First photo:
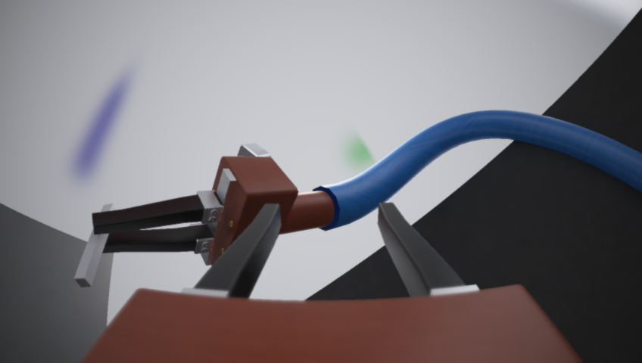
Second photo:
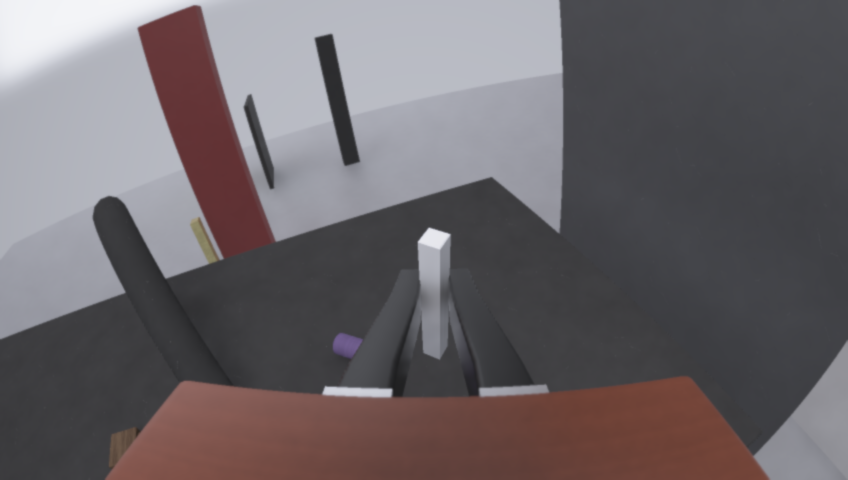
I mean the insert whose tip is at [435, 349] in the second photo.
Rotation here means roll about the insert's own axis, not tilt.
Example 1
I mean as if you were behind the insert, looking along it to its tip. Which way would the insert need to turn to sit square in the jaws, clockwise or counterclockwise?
Counterclockwise

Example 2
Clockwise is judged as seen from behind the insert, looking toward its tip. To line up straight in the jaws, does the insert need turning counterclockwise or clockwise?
Counterclockwise

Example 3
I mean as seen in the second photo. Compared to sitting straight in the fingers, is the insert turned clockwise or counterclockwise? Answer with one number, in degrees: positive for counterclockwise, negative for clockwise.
-27

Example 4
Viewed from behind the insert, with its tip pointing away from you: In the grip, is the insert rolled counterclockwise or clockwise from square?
Clockwise

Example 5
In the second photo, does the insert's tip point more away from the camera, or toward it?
Away
